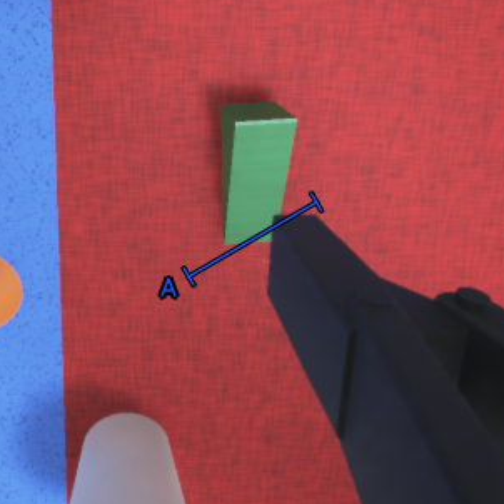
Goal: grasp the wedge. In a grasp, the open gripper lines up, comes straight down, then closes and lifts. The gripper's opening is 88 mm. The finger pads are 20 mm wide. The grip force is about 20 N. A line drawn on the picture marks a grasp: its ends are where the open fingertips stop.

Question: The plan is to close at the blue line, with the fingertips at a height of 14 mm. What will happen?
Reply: A finger catches its edge, and pushes it aside.
